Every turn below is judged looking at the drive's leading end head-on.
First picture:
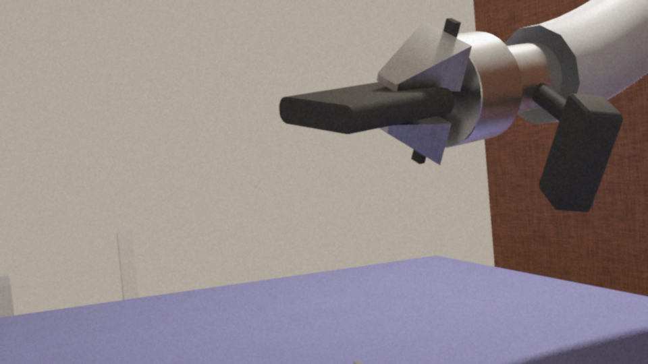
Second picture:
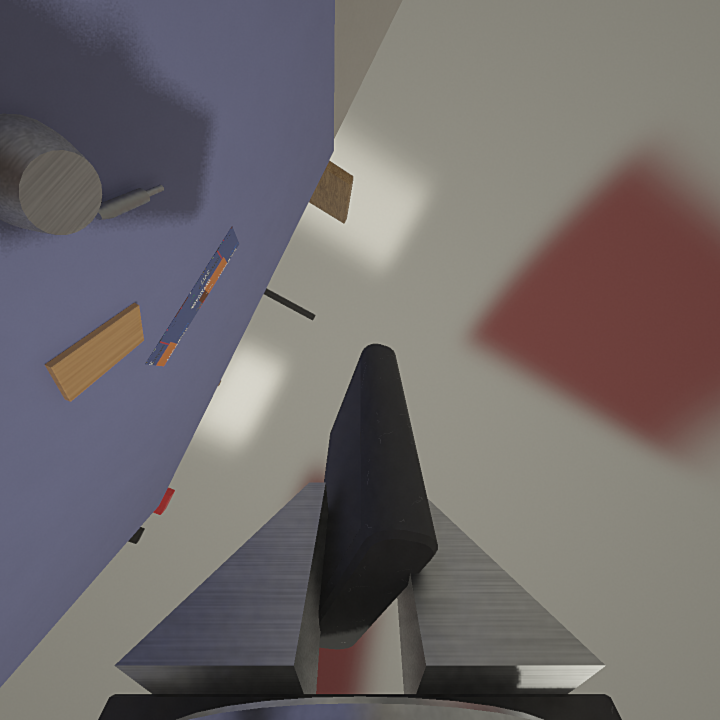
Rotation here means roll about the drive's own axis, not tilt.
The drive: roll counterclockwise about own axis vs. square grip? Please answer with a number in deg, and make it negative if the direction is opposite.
+19

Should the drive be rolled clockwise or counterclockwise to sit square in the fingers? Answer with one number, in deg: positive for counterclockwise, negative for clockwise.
-19
